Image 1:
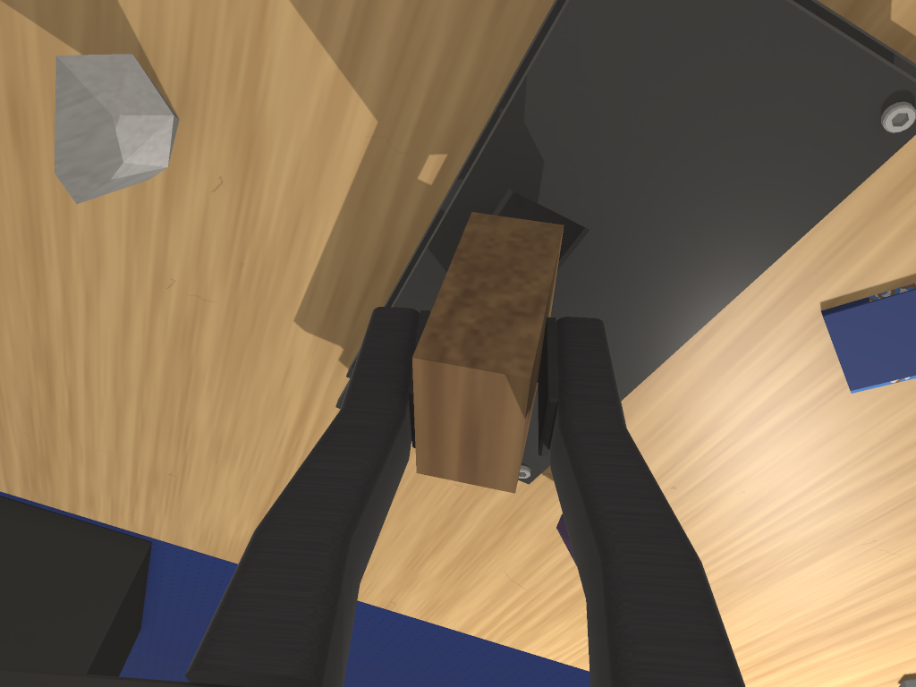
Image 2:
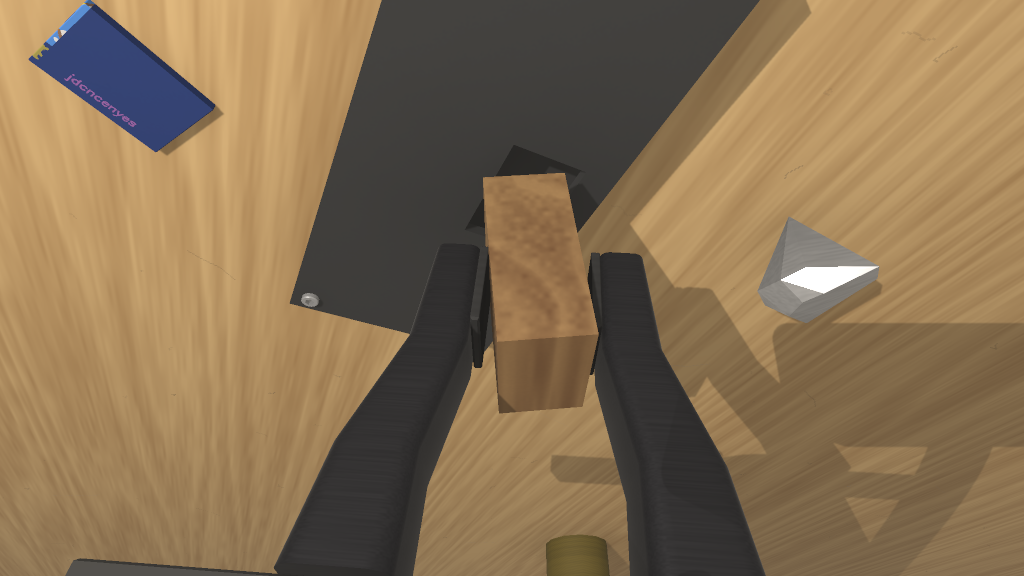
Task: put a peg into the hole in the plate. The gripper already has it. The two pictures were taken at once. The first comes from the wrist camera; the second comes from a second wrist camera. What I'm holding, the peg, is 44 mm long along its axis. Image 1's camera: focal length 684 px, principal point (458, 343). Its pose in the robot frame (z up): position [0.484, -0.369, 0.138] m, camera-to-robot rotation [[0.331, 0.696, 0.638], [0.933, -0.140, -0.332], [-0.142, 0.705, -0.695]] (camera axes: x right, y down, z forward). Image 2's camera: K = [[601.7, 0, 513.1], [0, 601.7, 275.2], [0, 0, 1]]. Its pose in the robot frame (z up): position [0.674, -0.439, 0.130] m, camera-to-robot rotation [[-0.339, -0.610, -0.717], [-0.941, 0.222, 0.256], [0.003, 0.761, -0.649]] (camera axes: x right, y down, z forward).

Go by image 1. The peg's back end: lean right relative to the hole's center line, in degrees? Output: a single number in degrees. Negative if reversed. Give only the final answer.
-5.2
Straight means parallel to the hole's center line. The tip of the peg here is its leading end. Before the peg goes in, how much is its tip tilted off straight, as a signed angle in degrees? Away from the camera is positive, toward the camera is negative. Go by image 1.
+2.3°
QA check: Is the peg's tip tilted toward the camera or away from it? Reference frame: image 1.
The tip is tilted 2.3° away from the camera.
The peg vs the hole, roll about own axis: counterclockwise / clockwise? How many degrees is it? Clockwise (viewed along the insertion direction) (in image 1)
Counterclockwise, 24.8°
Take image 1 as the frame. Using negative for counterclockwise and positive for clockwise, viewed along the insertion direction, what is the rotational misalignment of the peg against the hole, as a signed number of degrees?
-24.8°
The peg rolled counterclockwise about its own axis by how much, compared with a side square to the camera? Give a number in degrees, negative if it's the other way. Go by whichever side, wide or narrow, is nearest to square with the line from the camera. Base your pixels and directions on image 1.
8.7
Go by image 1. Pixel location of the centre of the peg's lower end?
(511, 278)
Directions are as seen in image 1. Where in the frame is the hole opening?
(514, 259)
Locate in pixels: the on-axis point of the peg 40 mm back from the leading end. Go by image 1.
(473, 412)
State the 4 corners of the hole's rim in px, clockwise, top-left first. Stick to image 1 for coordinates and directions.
(508, 188), (589, 229), (518, 319), (446, 286)
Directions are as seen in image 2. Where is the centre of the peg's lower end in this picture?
(522, 220)
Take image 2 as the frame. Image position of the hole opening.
(522, 202)
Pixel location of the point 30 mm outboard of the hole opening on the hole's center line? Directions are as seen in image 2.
(524, 293)
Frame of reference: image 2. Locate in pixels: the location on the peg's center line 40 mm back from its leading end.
(541, 359)
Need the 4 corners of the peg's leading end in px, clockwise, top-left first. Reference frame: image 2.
(482, 177), (564, 172), (556, 256), (486, 261)
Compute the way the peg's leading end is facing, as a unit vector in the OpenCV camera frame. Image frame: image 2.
[-0.09, -0.79, 0.61]
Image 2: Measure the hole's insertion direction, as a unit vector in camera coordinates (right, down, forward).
[0.00, -0.76, 0.65]
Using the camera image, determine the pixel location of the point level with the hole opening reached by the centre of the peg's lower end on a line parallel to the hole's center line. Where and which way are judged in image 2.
(522, 202)
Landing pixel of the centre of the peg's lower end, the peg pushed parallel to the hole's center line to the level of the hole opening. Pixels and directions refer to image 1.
(514, 259)
